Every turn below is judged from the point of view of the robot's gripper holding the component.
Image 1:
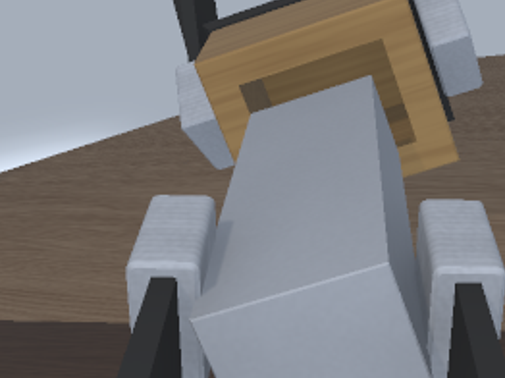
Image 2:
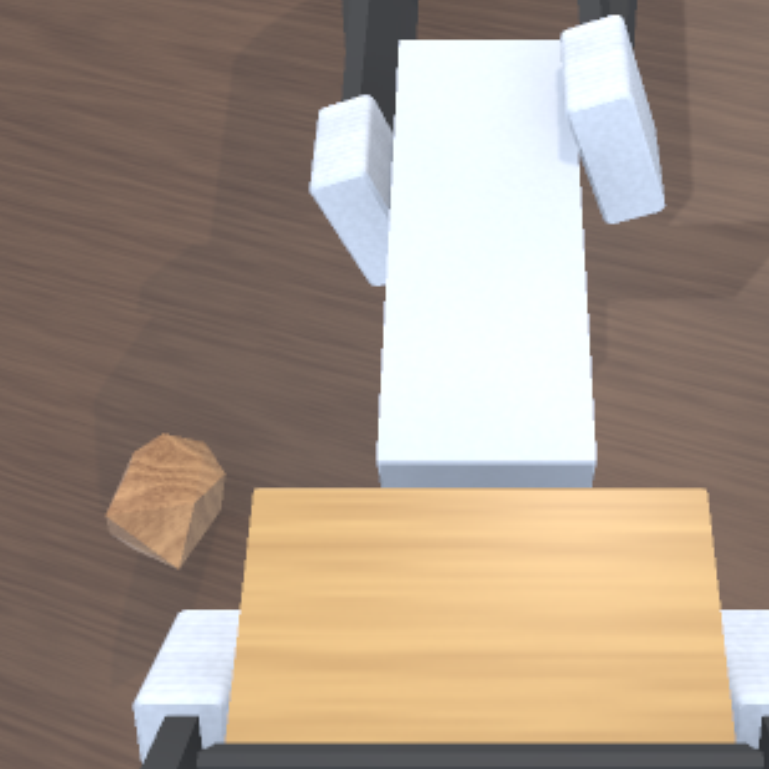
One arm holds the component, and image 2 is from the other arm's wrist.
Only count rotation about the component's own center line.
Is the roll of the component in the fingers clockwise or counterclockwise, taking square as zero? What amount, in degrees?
Counterclockwise, 20°

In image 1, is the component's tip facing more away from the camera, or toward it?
Away

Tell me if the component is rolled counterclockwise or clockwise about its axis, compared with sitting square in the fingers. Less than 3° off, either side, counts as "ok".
Counterclockwise
